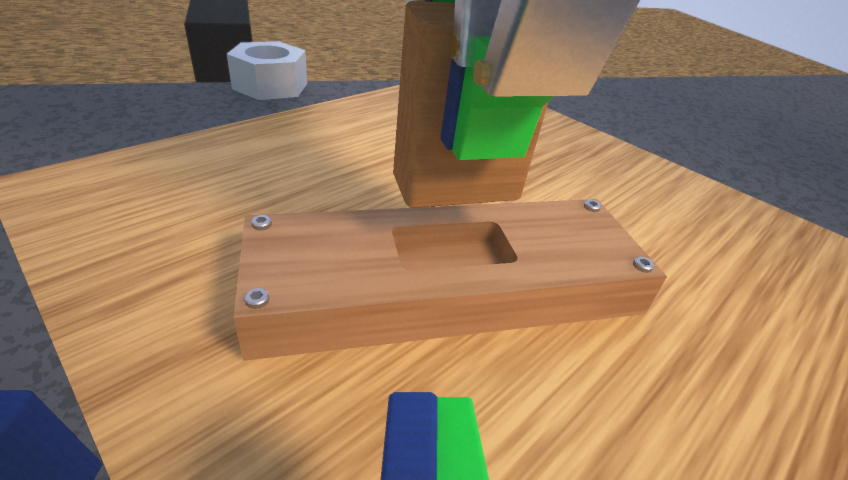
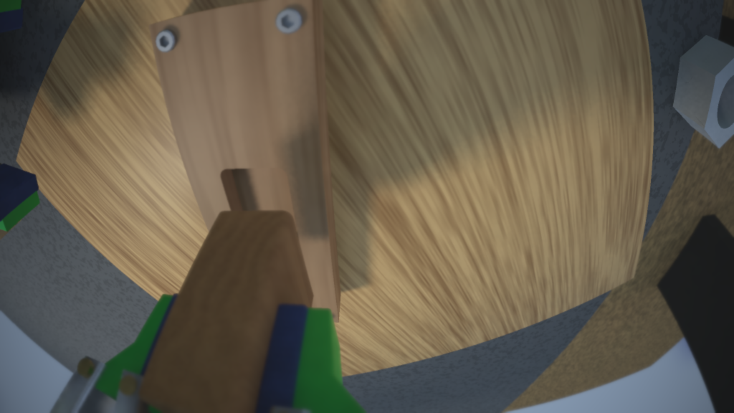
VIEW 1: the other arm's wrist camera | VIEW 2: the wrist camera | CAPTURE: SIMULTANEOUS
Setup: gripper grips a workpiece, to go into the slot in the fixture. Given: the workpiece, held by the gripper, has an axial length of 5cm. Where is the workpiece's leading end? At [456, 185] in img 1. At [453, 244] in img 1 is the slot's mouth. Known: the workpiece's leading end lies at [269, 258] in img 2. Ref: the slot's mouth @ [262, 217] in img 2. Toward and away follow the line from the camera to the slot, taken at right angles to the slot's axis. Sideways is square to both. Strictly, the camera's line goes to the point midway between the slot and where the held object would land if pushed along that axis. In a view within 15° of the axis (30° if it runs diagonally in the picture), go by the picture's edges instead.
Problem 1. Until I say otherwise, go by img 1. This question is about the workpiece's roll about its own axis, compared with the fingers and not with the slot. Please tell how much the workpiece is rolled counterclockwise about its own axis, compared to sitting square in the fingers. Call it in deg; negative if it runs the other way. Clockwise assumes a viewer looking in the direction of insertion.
0

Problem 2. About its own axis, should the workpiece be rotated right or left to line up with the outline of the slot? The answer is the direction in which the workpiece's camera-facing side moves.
left

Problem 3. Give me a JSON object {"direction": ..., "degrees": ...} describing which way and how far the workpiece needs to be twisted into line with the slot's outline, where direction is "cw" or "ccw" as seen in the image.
{"direction": "cw", "degrees": 3}

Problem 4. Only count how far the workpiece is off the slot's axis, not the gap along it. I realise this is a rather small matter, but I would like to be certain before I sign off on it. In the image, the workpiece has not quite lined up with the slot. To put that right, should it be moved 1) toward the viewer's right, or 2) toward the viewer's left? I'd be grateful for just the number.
1

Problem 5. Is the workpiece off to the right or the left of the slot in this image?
The left

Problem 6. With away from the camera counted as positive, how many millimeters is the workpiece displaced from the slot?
6.3 mm

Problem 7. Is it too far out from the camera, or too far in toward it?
Too far out from the camera, 6.3 mm.

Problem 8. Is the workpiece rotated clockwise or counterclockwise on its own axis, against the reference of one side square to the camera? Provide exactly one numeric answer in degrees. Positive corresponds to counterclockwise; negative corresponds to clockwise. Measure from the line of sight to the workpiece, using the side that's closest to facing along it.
24
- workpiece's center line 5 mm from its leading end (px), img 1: [458, 172]
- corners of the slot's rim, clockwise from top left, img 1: [390, 227], [496, 221], [520, 262], [402, 271]
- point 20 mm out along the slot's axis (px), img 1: [463, 192]
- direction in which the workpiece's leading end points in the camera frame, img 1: [-0.11, 0.76, 0.64]
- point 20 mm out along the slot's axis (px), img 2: [246, 263]
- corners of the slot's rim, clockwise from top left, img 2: [218, 169], [286, 167], [302, 257], [246, 255]
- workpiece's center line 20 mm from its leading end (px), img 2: [251, 318]
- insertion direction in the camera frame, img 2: [0.00, -0.63, 0.78]
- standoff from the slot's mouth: 18.0 mm
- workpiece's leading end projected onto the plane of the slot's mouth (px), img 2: [282, 217]
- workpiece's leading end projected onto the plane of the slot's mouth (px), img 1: [448, 231]
